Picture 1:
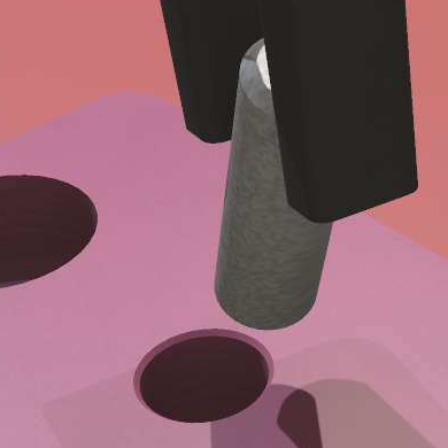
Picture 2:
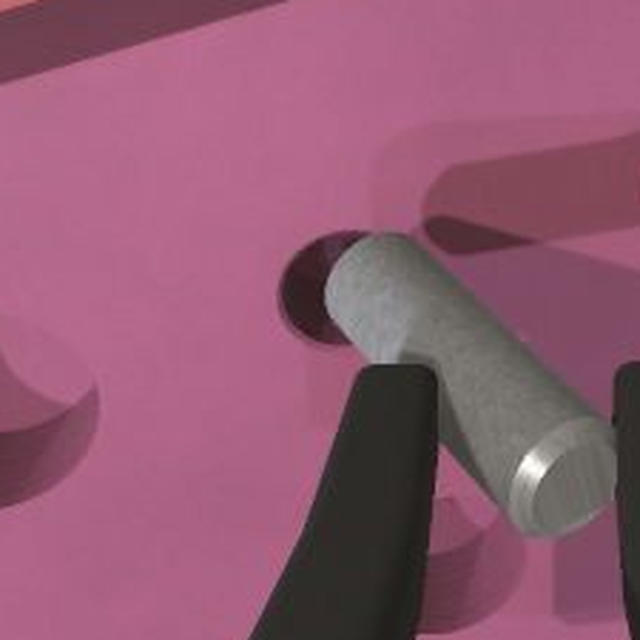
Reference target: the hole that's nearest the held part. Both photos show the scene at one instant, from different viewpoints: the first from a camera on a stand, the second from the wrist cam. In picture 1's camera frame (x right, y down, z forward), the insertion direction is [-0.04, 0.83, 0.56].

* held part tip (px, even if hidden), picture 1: (265, 292)
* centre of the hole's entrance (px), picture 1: (204, 374)
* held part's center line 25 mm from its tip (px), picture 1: (283, 184)
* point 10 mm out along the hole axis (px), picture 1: (197, 318)
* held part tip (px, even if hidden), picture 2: (371, 276)
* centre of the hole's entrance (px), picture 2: (349, 292)
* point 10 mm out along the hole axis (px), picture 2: (355, 332)
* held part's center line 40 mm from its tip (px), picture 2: (539, 449)
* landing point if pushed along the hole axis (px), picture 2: (364, 230)
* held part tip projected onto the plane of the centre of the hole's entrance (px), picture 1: (270, 358)
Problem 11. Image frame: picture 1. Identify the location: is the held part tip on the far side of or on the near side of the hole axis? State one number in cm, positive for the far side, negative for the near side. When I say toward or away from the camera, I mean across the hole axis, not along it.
0.2
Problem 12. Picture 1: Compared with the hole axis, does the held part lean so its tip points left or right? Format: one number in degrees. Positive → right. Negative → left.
-7
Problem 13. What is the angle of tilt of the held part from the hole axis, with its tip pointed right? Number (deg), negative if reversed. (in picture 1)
-7
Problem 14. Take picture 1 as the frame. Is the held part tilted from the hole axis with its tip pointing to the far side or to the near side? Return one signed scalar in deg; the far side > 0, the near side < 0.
20
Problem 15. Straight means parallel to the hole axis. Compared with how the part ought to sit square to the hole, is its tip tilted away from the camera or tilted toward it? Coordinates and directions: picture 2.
Toward it
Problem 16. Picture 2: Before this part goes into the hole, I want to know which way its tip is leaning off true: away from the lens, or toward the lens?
Toward the lens
